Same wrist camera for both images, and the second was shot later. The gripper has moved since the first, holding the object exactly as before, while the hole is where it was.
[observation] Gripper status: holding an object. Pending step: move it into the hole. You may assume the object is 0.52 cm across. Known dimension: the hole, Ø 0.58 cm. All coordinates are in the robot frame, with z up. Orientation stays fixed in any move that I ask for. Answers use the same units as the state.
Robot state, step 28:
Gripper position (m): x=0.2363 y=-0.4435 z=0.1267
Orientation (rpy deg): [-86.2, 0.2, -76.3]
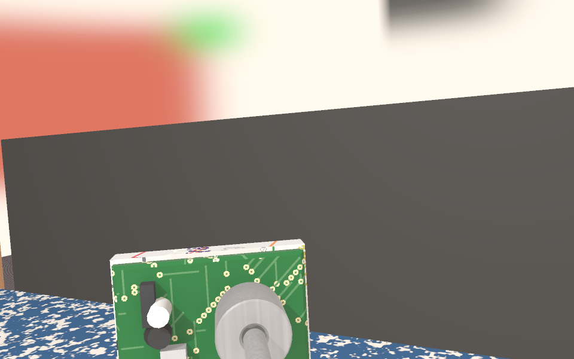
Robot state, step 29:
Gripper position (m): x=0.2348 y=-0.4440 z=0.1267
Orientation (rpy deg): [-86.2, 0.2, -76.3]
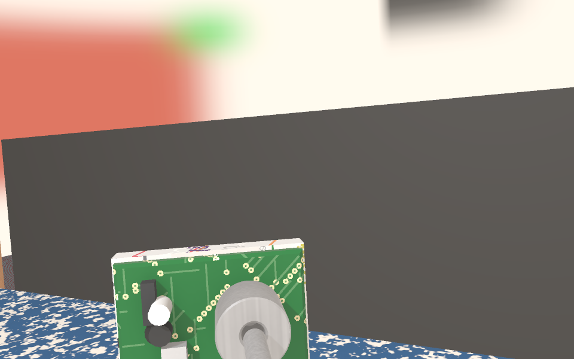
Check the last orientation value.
[-86.2, 0.2, -76.3]

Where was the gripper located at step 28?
x=0.2363 y=-0.4435 z=0.1267

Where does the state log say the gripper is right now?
x=0.2348 y=-0.4440 z=0.1267
